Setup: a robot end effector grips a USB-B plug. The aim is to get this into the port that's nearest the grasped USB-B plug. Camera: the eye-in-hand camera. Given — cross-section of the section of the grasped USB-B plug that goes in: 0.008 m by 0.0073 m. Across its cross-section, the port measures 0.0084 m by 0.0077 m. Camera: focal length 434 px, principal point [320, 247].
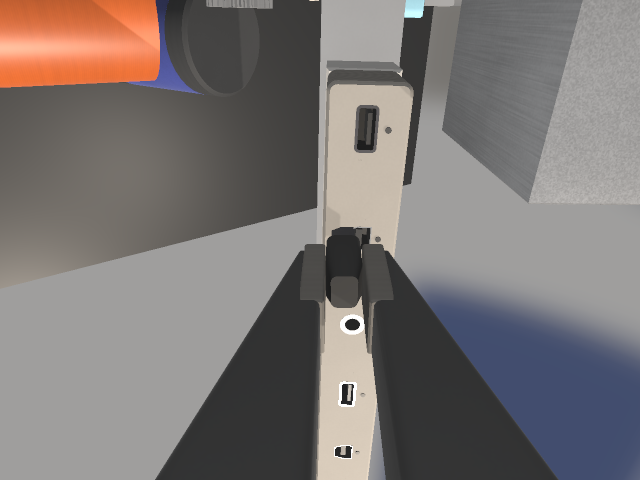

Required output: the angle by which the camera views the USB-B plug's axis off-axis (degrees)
27°
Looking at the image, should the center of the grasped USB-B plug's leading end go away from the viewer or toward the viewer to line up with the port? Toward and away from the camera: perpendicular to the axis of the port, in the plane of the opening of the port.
away
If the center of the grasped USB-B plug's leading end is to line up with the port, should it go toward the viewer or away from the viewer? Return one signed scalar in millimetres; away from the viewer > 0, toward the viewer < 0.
2.4
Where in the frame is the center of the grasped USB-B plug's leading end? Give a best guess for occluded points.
[342, 237]
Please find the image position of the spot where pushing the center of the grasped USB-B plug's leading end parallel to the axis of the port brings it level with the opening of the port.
[342, 233]
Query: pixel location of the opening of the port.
[358, 238]
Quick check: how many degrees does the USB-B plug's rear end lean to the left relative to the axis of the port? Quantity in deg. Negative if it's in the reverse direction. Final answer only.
0
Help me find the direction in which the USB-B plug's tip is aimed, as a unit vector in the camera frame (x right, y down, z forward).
[0.03, -0.47, 0.88]
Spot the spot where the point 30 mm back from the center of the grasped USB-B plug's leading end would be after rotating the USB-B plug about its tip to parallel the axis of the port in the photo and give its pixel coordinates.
[344, 286]
